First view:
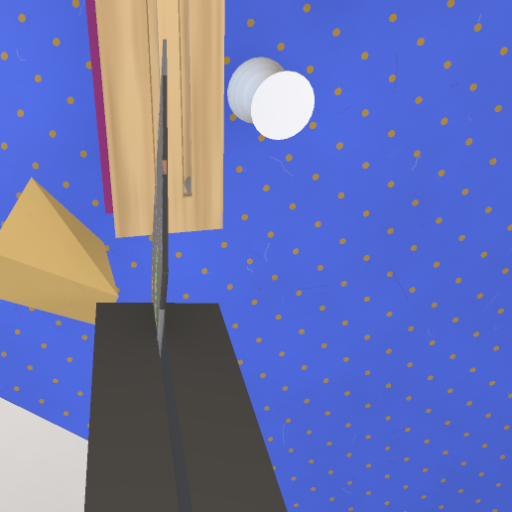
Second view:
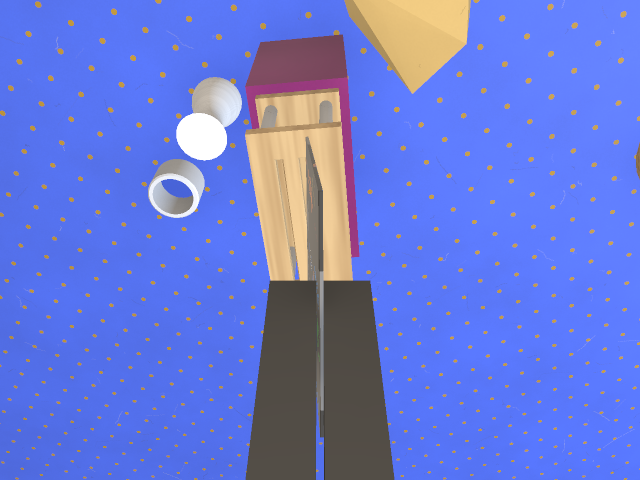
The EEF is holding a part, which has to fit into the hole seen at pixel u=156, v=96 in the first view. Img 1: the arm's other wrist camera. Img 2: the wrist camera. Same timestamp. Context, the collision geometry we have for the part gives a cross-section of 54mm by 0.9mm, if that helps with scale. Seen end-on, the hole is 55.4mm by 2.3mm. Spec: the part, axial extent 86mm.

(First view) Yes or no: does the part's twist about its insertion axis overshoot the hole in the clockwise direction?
Yes
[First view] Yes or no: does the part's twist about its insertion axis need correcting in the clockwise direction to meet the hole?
No
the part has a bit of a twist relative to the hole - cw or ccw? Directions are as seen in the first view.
cw
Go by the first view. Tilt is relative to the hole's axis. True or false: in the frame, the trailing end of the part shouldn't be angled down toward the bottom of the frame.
True
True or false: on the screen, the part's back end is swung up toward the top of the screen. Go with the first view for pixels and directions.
False
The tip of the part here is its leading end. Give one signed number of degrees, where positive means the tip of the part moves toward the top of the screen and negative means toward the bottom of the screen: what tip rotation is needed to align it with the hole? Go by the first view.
-17
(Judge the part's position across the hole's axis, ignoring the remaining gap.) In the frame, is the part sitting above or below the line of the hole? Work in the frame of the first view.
Below
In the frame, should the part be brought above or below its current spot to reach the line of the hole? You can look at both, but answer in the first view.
Above
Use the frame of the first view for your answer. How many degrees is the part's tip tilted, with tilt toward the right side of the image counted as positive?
3°
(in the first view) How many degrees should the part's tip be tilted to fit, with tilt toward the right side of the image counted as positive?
-3°
